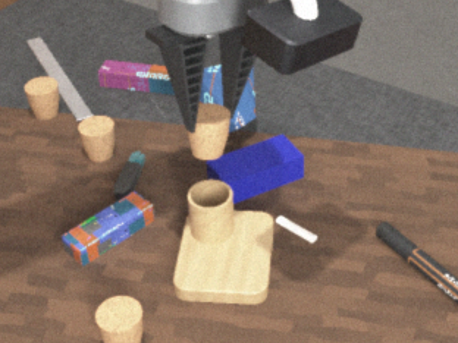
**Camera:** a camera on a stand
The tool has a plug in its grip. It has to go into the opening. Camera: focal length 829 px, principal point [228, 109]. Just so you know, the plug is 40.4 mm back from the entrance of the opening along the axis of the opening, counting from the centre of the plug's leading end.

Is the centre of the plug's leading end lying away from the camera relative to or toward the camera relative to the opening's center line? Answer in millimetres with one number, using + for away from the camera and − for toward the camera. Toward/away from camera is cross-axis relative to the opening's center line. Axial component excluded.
0.0
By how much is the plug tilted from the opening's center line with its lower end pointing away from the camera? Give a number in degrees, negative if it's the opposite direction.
-6
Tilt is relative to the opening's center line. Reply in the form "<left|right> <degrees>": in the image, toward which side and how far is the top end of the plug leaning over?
right 5
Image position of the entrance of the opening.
[210, 194]
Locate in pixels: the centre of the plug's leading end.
[207, 151]
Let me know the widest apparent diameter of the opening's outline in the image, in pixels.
39 px
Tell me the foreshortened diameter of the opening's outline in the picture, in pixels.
26 px
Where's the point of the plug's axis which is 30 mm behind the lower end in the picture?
[208, 115]
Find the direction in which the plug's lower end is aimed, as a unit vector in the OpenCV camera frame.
[-0.04, 0.87, 0.49]
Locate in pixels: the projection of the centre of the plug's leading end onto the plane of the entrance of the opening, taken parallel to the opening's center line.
[210, 194]
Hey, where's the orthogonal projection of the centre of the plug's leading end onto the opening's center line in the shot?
[207, 151]
